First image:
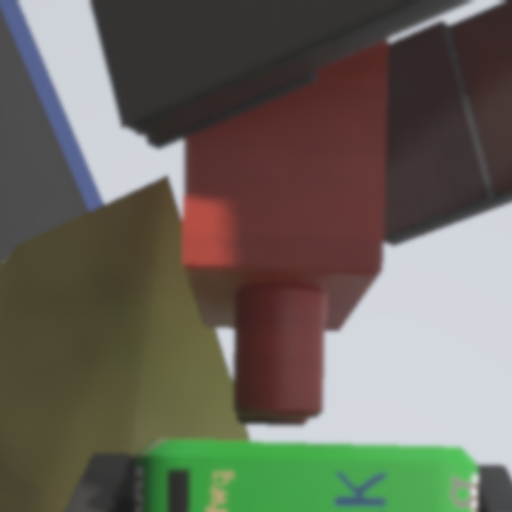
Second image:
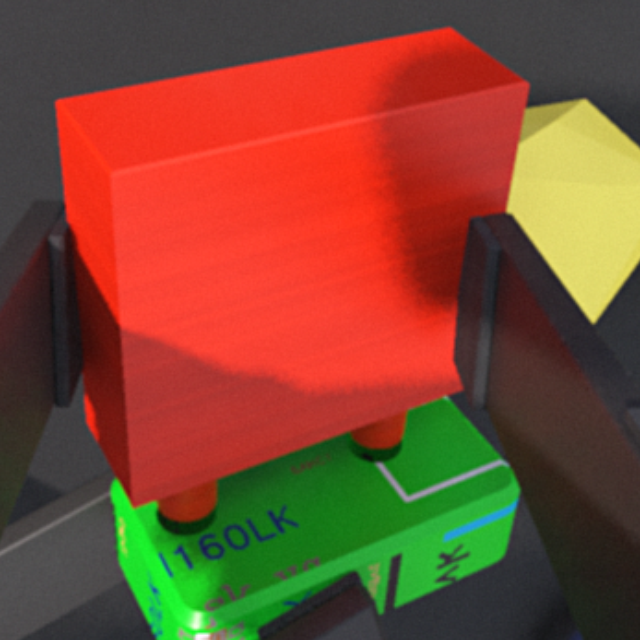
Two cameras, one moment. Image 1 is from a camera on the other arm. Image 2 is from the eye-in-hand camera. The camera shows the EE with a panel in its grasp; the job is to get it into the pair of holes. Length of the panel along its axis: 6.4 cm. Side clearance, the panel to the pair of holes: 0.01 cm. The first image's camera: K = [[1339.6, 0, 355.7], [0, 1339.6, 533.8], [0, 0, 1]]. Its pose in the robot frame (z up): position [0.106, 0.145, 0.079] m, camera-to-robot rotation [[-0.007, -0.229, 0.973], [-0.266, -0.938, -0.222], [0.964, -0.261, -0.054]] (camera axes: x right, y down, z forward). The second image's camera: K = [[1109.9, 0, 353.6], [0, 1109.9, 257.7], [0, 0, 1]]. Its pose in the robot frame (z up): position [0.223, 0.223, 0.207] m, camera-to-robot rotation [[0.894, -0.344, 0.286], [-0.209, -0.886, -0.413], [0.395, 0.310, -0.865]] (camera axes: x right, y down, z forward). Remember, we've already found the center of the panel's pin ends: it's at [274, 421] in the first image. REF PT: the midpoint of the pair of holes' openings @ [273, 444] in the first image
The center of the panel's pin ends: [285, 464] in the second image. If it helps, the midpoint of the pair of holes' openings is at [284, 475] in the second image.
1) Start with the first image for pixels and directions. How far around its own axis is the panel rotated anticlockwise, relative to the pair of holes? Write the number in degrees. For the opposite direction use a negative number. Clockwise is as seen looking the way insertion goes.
0

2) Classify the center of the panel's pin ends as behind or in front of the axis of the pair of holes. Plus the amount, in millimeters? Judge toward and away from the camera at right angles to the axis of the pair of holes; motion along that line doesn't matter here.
0.0 mm

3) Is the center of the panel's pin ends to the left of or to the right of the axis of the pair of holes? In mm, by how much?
right, 0.1 mm

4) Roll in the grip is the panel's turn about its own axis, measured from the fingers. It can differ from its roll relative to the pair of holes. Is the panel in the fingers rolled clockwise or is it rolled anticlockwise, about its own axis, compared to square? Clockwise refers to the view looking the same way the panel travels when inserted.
anticlockwise

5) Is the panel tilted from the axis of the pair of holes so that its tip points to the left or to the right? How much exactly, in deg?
0°
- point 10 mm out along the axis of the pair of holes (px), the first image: [275, 352]
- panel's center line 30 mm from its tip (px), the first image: [279, 142]
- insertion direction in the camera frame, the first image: [-0.02, 1.00, 0.05]
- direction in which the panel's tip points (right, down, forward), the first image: [-0.02, 1.00, 0.06]
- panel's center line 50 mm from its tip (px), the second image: [298, 189]
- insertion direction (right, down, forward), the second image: [-0.07, 0.81, 0.59]
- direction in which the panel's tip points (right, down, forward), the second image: [-0.07, 0.81, 0.58]
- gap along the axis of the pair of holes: 2.5 mm
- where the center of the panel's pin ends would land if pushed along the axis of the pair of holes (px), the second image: [284, 475]
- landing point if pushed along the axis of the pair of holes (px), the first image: [274, 444]
